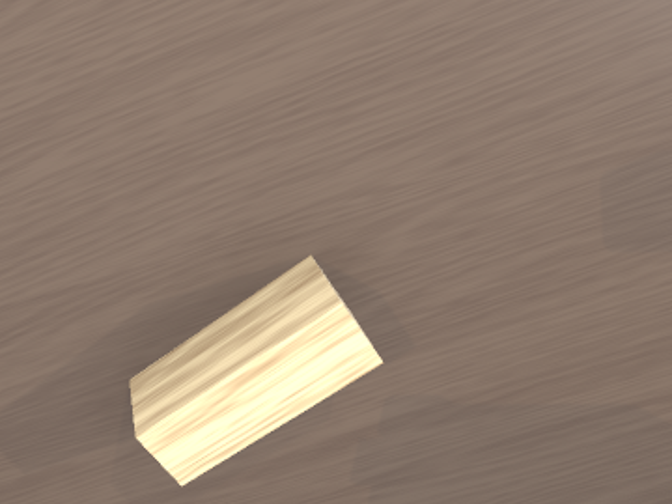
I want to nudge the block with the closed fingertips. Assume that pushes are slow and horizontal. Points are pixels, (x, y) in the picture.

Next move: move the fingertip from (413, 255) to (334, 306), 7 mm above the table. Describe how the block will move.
It slides along with almost no turn.
